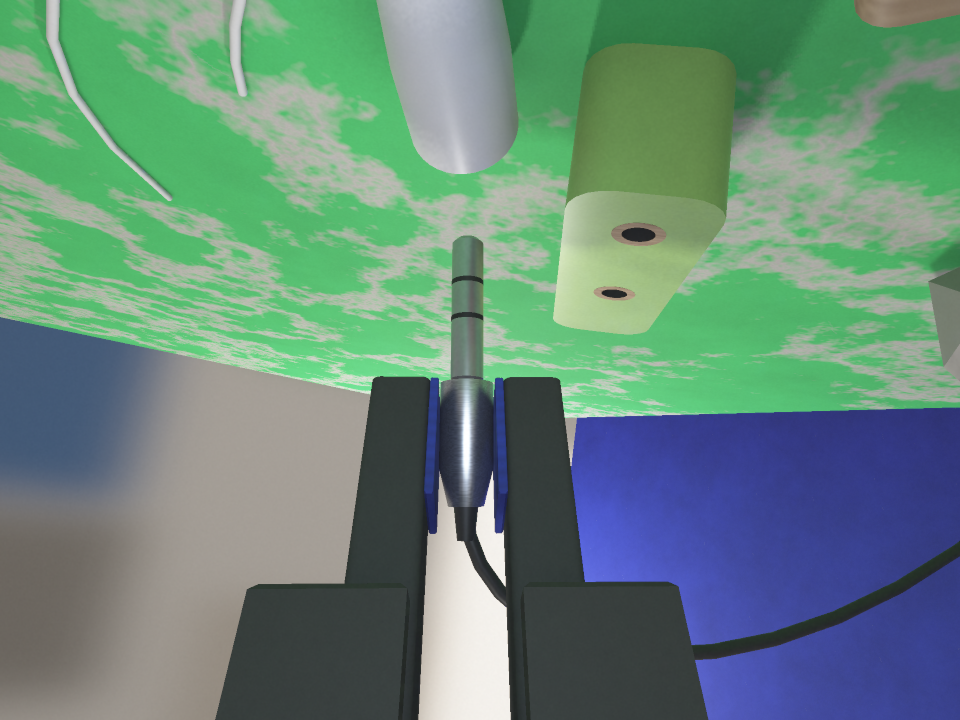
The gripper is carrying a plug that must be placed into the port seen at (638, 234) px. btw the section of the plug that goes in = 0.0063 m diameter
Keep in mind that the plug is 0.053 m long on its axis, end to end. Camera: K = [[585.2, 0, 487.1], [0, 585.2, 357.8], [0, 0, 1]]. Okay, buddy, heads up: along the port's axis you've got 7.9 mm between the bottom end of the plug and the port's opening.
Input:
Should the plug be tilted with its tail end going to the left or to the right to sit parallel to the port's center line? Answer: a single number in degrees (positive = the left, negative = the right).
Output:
9

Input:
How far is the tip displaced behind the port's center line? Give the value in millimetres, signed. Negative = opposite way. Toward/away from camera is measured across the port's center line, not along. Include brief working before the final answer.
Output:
Tip at x=467, y=240, port at x=638, y=234
Gap along the axis ≈ 7.9 mm
Pushed straight in, it lands at x=473, y=204
Its miss has a component of 11.4 px toward the viewer
Scale that way ≈ 2.13 px/mm
Offset = 11.4 / 2.13 = 5.4 mm
Answer: -5.4

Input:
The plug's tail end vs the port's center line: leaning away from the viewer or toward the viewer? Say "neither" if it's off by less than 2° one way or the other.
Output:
neither
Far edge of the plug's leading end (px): x=468, y=244
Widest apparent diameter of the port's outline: 34 px
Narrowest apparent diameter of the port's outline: 14 px
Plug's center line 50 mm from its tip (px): x=466, y=489
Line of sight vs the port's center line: 65°
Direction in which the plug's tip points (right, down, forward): [0.00, -0.97, 0.23]
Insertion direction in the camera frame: [0.15, -0.97, 0.20]
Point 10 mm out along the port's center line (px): x=633, y=279
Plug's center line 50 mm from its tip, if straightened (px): x=426, y=486
